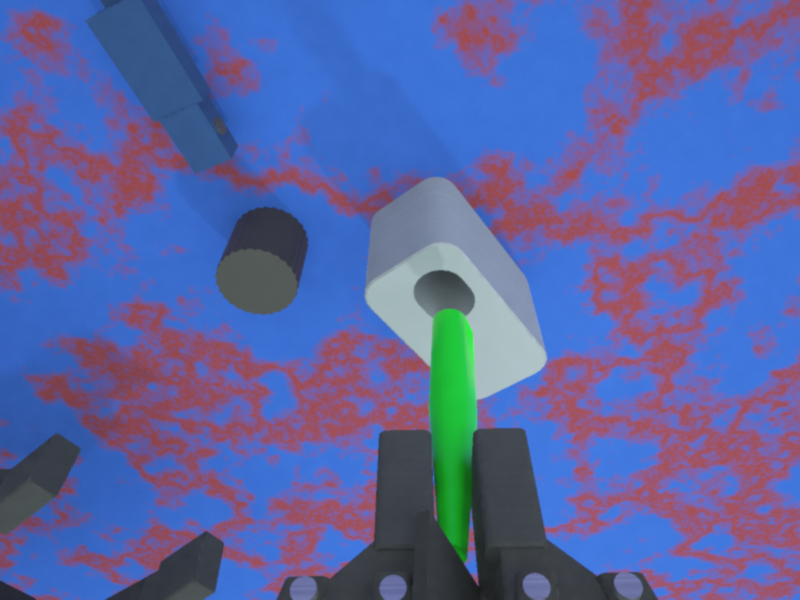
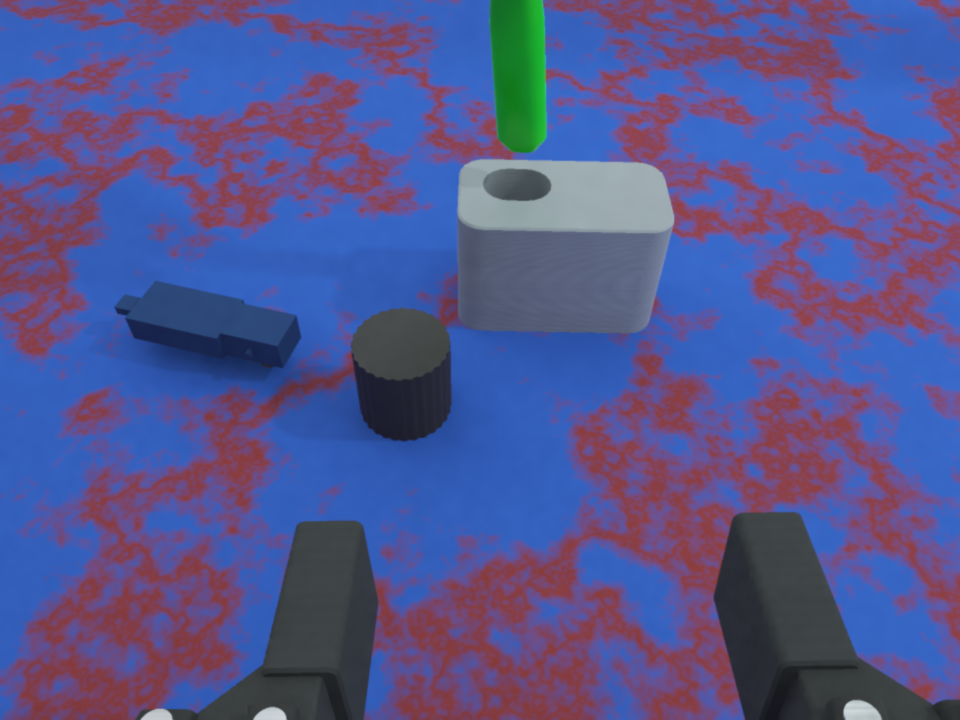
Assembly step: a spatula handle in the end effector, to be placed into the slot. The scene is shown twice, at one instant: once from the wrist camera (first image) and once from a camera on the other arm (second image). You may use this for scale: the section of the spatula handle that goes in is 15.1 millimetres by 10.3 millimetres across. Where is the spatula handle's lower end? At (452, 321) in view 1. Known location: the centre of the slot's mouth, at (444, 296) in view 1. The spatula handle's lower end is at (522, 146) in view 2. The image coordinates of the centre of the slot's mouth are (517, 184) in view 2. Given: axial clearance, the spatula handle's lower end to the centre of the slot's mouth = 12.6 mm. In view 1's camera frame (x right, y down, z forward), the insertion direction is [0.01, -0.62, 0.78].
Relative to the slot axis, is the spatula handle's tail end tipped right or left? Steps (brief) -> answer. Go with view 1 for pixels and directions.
Leading end at (452, 321)
50 mm back along its center line: (453, 444)
If it were straight, that would be at (464, 455)
The difference has a component of 10.8 px left
At about 4.23 px/mm, that's 10.8 / 4.23 = 2.6 mm
Its tail end leans asin(2.6 / 50) = 3° that way, so its leading end points right
=> left
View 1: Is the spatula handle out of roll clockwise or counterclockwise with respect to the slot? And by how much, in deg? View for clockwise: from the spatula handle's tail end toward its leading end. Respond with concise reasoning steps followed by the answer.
Across its leading end, its midline runs from (443, 324) to (462, 318)
Matched to the slot, that would run from (444, 326) to (461, 316)
So it's rolled about 13° clockwise
=> clockwise, 13 deg
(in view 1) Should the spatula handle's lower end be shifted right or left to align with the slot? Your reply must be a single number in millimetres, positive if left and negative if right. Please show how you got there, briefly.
Leading end at (452, 321), slot at (444, 296)
Gap along the axis ≈ 12.6 mm
Pushed straight in, it lands at (450, 296)
Its miss has a component of 6.1 px right
Scale that way ≈ 3.14 px/mm
Offset = 6.1 / 3.14 = 1.9 mm
=> 1.9
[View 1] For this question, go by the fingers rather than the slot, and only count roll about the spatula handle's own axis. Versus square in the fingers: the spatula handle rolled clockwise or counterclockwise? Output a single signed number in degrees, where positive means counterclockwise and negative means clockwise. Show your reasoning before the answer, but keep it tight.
Across its leading end, its midline runs from (443, 324) to (462, 318)
Square in the fingers, that would run from (442, 321) to (463, 321)
So it's rolled about 22° counterclockwise
=> 22
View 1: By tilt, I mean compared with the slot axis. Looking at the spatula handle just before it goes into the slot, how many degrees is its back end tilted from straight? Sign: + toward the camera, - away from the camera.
+5°
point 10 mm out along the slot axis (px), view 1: (445, 316)
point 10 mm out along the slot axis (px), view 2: (518, 157)
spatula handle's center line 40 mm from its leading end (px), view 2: (516, 18)
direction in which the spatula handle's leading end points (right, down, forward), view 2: [0.08, 0.66, 0.75]
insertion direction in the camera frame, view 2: [-0.02, 0.67, 0.75]
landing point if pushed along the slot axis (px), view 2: (520, 181)
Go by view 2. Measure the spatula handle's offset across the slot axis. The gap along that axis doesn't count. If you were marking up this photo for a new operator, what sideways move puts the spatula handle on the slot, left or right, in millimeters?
Left, 0.9 mm
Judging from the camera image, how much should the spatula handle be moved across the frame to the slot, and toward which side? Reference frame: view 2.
0.9 mm toward the left
